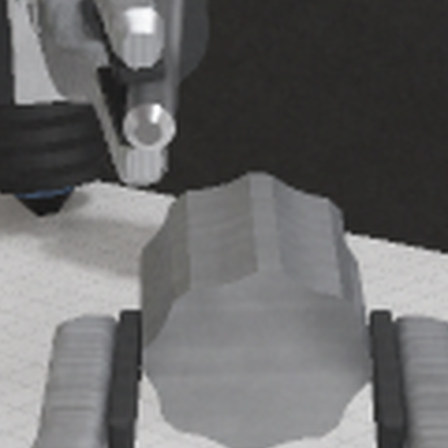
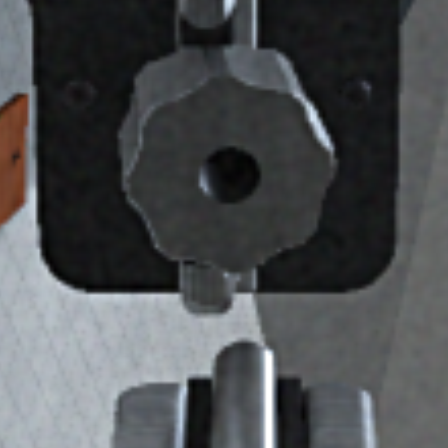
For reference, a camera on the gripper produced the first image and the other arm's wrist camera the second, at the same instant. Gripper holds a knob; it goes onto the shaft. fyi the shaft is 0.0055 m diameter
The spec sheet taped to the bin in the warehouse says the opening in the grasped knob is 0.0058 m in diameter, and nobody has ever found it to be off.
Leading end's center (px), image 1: (248, 262)
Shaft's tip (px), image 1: (148, 132)
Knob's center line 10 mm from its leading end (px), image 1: (254, 327)
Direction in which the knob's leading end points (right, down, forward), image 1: [-0.02, -0.55, 0.83]
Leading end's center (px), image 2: (230, 175)
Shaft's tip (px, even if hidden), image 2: (244, 365)
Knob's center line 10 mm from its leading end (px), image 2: (222, 145)
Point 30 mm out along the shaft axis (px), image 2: (244, 265)
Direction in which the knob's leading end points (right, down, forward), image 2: [0.09, 0.33, -0.94]
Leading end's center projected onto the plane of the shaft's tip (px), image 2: (228, 247)
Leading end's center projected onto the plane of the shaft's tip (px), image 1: (249, 143)
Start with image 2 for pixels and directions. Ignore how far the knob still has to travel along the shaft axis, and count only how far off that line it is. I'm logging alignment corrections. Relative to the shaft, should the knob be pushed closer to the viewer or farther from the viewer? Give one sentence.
It should be pushed farther from the viewer.
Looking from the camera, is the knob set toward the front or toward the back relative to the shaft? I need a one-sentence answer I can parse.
It is set toward the front.
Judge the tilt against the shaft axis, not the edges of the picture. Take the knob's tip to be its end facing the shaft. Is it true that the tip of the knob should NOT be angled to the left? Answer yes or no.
no
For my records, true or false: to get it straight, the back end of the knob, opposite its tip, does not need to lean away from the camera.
False
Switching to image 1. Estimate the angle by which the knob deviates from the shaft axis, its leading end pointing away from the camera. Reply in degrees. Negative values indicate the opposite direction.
-5
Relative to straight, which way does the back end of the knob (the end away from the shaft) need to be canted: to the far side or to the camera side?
Camera side
